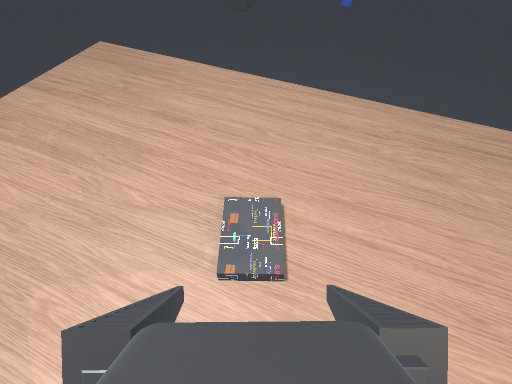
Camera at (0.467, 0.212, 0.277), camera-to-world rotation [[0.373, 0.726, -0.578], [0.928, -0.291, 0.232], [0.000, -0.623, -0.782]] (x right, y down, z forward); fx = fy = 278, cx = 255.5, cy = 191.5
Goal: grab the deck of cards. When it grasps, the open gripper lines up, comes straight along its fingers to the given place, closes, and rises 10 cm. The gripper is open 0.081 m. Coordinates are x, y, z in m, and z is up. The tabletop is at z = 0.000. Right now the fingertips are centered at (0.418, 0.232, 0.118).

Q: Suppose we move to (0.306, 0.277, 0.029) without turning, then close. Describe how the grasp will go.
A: The fingers miss it, and close on air.

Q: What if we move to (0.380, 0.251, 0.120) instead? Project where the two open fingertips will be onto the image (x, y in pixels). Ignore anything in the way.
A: (198, 227) and (322, 226)

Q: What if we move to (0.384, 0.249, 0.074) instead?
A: (207, 263) and (311, 262)
